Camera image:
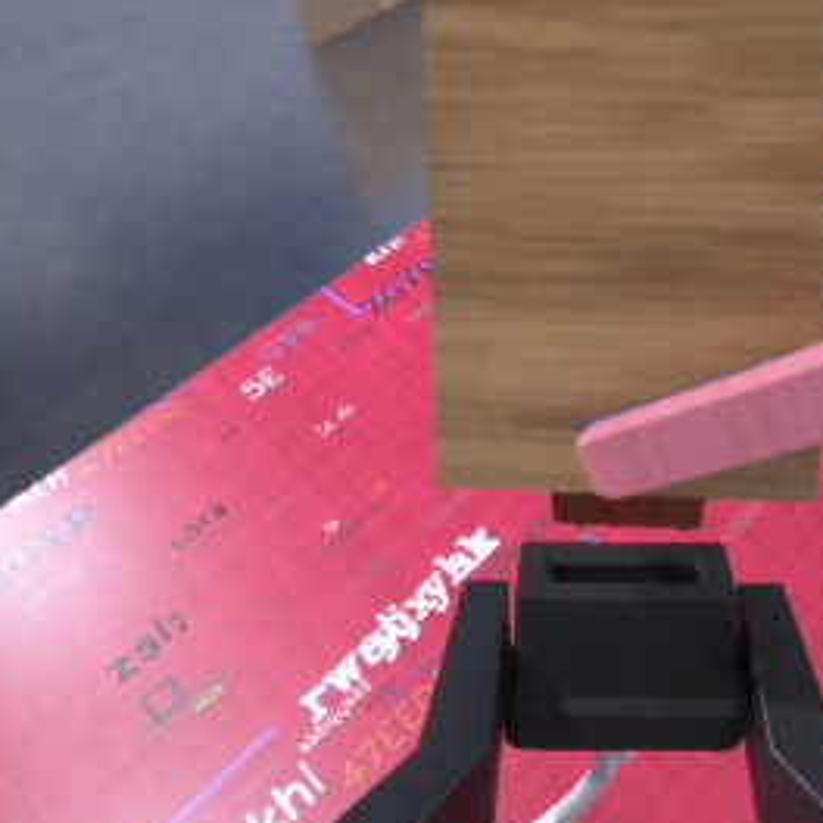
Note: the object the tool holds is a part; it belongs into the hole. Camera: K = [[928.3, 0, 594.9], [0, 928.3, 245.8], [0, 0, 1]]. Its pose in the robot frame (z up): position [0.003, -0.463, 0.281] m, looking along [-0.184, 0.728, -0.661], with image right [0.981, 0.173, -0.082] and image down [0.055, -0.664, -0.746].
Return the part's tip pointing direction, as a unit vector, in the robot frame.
[0.00, -0.49, -0.87]
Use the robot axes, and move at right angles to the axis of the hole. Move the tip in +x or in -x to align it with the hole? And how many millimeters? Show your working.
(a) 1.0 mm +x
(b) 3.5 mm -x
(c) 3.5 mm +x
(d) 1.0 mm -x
Move right ≈ -0.1 mm, along [0.99, 0.13, -0.07]
Move away from the camera ≈ 5.9 mm, along [-0.15, 0.86, -0.48]
x: -0.1 × 0.99 + 5.9 × -0.15 = -1.0 mm
Answer: d
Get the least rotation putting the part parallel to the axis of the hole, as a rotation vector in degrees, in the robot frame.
[0, 0, 0]
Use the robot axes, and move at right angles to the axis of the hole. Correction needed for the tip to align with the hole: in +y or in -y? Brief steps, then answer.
Move right ≈ -0.1 mm, along [0.99, 0.13, -0.07]
Move away from the camera ≈ 5.9 mm, along [-0.15, 0.86, -0.48]
y: -0.1 × 0.13 + 5.9 × 0.86 = 5.1 mm
Answer: +y
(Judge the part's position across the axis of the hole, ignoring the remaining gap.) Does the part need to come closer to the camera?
No.
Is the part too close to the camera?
Yes.
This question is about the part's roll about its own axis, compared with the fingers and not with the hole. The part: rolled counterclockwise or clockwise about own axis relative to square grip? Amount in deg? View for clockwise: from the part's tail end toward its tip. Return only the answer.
0 degrees
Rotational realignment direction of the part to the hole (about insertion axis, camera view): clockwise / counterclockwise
counterclockwise
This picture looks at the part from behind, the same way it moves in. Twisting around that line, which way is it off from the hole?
Clockwise.
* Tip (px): (626, 519)
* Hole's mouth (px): (624, 569)
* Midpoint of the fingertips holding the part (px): (601, 384)
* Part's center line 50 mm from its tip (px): (635, 143)
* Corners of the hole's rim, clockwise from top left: (551, 558), (696, 559), (700, 580), (549, 579)
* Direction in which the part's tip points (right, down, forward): [-0.01, 0.98, 0.22]
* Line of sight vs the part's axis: 61 degrees
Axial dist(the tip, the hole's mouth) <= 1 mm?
No
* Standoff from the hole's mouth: 11.1 mm
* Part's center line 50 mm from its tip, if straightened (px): (635, 143)
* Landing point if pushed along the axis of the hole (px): (625, 593)
